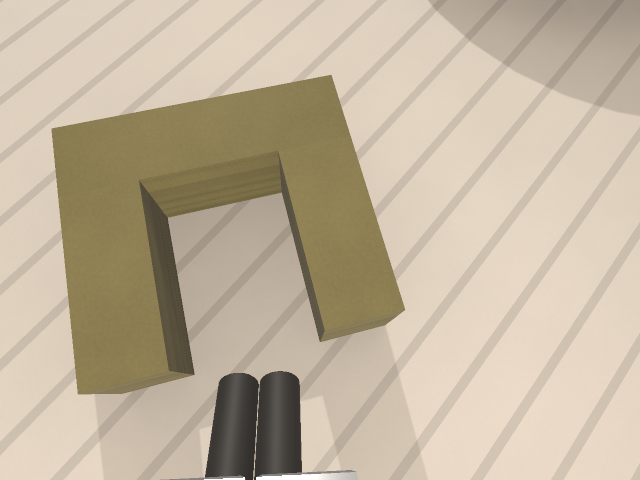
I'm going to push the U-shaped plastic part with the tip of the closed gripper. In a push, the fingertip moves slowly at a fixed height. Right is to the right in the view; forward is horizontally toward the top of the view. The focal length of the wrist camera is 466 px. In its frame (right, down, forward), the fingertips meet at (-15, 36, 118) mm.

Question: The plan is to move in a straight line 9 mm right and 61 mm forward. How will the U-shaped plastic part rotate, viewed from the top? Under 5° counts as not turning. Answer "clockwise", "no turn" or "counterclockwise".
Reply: counterclockwise
